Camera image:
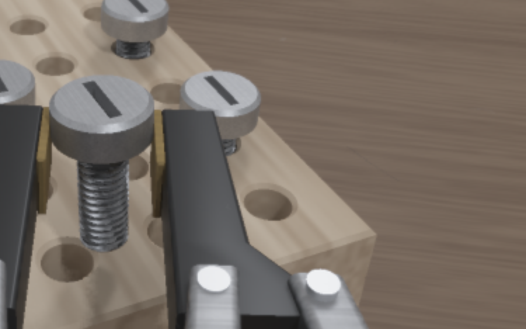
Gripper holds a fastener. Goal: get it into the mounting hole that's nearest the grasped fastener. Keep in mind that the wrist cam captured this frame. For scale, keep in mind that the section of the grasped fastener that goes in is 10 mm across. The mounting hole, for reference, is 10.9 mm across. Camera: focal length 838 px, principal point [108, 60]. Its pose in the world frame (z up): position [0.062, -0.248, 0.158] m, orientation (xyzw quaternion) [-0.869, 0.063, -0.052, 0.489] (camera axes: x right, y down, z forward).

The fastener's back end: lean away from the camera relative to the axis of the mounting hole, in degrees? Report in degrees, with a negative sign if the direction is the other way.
+2
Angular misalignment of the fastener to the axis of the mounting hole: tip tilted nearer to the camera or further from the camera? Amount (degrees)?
nearer, 2°
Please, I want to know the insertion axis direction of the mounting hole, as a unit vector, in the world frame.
[0.00, 0.00, -1.00]
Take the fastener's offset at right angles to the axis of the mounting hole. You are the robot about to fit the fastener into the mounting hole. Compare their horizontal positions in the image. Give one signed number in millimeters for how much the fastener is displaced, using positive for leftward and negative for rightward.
-7 mm
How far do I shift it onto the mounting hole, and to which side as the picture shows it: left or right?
7 mm to the left
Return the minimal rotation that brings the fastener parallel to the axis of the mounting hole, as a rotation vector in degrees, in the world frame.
[2, 2, 0]
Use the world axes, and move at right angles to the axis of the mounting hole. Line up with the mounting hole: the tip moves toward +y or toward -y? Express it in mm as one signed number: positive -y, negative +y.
-2
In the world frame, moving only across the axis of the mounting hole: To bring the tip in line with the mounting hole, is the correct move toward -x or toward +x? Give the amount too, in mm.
-x, 7 mm
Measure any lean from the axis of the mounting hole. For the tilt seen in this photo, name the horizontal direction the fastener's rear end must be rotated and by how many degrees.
Right, 2°
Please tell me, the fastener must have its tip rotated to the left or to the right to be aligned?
To the left.
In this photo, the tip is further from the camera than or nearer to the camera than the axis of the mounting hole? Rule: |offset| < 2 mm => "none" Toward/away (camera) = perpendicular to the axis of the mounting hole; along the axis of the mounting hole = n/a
none
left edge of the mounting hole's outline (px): [40, 258]
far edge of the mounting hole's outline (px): [68, 239]
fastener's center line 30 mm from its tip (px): [101, 108]
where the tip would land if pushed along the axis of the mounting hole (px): [103, 261]
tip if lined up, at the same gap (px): [67, 234]
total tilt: 3°
